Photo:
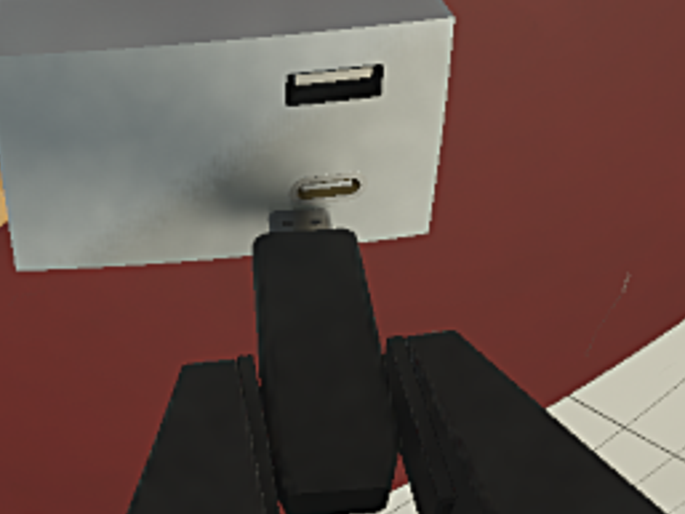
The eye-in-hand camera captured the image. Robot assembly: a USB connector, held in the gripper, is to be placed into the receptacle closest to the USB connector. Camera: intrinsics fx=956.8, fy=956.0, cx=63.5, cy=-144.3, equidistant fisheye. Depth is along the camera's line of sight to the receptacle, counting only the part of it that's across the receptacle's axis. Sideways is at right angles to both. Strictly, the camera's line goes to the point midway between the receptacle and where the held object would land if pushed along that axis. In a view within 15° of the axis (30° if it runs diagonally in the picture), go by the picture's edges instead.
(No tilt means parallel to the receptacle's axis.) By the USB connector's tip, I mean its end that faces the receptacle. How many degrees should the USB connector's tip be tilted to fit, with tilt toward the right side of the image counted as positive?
-4°

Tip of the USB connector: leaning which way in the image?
Right

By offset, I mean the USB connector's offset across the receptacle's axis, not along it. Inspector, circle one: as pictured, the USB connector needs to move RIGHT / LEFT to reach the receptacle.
Right

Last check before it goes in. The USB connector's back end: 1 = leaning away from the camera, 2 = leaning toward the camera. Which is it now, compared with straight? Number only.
2

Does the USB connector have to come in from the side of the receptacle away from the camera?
Yes
